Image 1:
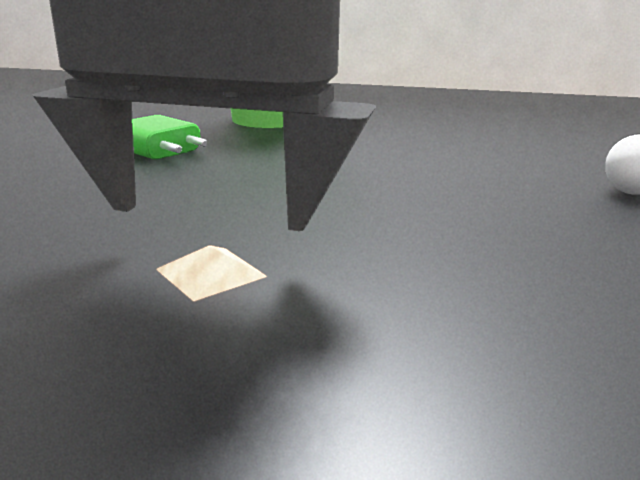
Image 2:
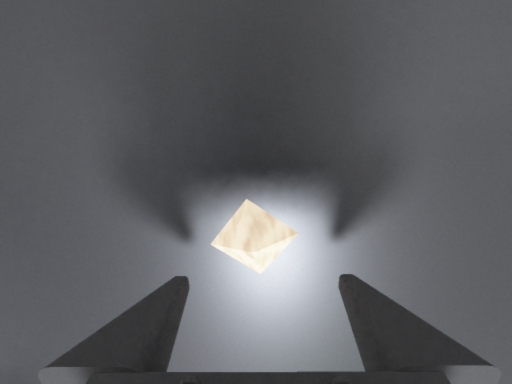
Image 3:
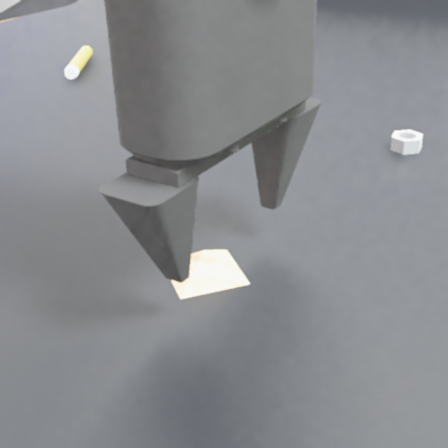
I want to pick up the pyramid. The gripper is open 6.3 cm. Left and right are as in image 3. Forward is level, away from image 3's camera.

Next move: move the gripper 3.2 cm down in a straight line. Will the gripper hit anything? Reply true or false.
true
